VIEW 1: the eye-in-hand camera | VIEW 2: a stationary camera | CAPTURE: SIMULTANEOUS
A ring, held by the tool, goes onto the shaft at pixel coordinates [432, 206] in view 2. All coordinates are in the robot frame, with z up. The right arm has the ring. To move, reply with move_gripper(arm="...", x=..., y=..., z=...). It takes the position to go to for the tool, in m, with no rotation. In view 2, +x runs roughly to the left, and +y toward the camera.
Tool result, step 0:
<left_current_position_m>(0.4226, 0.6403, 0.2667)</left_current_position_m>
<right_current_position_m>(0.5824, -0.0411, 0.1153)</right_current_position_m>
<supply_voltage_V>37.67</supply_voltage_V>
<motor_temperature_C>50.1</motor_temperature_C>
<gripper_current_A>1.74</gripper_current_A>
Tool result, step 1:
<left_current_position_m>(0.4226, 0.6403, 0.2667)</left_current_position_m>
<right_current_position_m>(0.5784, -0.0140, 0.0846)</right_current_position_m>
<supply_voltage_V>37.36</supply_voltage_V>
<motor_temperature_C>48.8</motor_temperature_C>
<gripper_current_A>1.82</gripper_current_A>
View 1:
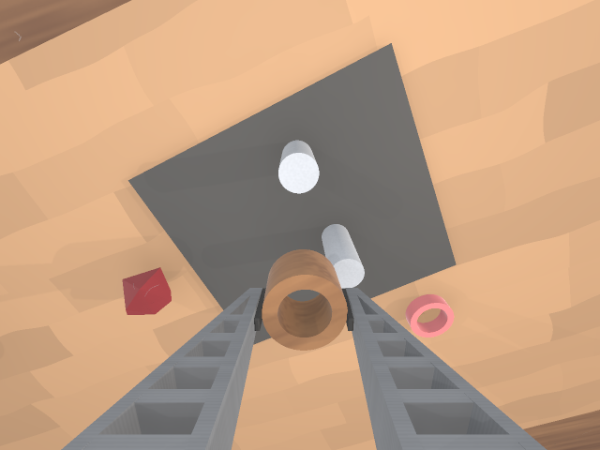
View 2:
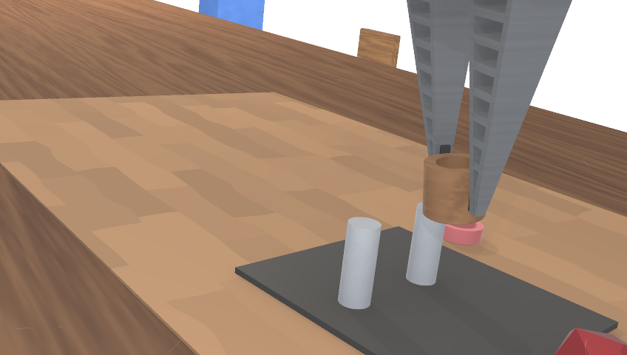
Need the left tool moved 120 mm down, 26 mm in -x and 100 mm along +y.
move_gripper(arm="left", x=0.3966, y=0.7403, z=0.1467)
